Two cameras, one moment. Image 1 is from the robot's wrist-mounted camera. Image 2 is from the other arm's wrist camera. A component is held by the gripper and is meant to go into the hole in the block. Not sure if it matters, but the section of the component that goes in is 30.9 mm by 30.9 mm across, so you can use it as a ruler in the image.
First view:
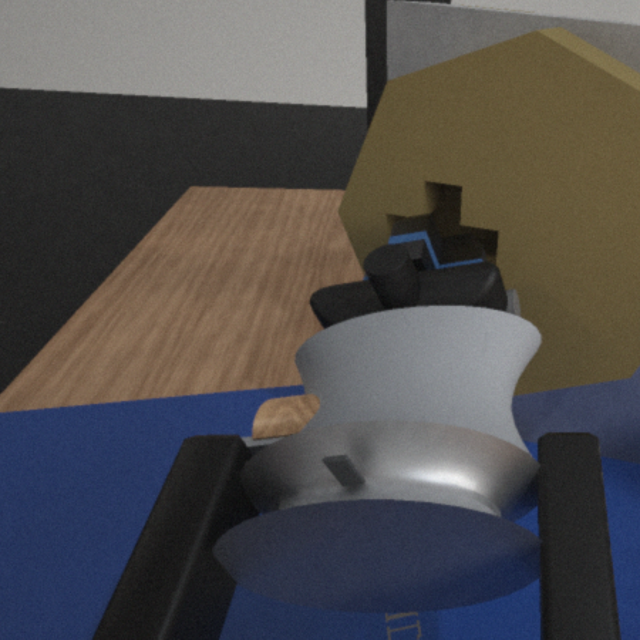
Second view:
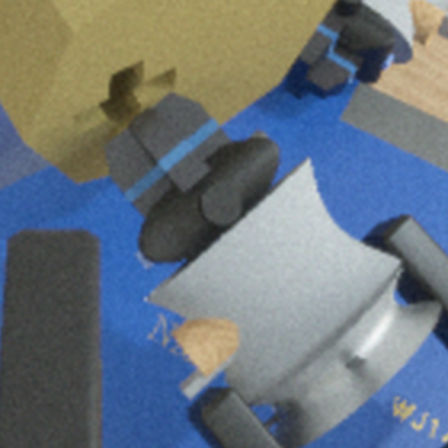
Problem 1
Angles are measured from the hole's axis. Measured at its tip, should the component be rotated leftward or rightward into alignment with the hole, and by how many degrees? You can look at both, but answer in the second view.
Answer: Rightward, 6°
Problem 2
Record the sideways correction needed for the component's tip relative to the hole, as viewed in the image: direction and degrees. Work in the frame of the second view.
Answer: Right, 6°
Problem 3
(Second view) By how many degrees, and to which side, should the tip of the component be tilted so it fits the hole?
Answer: 6° to the right
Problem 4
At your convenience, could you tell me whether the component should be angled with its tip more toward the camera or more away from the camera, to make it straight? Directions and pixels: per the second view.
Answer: Away
